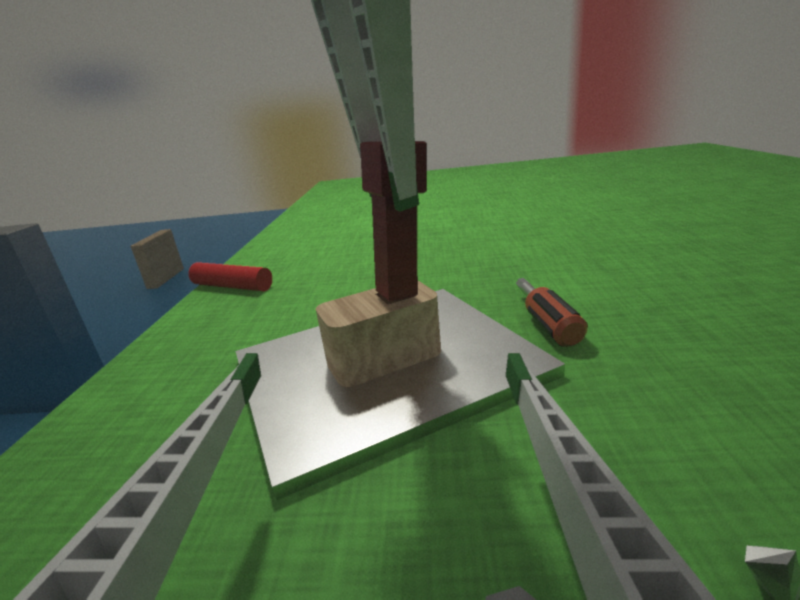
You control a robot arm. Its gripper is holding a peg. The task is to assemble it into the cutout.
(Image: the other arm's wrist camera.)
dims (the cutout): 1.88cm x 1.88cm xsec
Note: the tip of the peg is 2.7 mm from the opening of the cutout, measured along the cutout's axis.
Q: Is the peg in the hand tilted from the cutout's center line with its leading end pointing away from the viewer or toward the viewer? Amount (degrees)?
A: 4 degrees toward
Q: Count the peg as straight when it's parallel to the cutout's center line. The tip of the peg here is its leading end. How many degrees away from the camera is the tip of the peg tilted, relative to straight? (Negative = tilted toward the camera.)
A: -4°
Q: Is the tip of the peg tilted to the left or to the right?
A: The tip is tilted to the left.
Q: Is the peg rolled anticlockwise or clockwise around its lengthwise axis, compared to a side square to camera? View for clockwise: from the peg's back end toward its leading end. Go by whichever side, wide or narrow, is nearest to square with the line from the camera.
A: anticlockwise
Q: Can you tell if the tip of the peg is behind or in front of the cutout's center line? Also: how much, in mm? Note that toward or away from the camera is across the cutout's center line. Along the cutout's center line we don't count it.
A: 4.7 mm in front
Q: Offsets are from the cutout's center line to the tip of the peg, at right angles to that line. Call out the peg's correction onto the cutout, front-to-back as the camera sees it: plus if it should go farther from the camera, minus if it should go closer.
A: +4.7 mm
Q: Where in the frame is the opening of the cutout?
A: [395, 294]
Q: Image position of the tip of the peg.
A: [396, 293]
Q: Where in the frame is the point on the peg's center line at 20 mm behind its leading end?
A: [395, 260]
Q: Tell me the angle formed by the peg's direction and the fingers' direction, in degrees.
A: 13
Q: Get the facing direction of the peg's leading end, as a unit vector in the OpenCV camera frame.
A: [0.02, 0.93, 0.36]
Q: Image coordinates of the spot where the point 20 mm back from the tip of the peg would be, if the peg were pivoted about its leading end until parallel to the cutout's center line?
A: [392, 261]
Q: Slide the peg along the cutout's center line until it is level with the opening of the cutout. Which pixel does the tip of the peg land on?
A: [396, 298]
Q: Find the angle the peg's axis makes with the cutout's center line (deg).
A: 6
